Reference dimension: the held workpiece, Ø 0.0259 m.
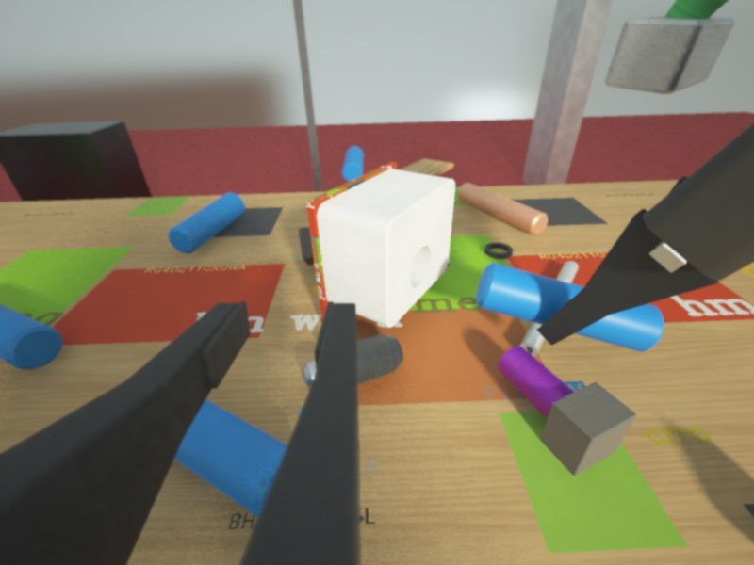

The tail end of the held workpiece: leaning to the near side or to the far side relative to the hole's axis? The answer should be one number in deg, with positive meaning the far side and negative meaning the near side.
+23
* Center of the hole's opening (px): (420, 266)
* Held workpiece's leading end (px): (482, 284)
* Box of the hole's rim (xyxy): [410, 245, 430, 287]
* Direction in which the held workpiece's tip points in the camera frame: [-0.96, -0.27, 0.09]
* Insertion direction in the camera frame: [-0.83, -0.29, 0.47]
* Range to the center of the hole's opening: 22.4 cm
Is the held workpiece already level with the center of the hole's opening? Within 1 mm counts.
No
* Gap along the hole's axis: 38.0 mm
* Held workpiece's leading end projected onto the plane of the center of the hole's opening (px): (421, 266)
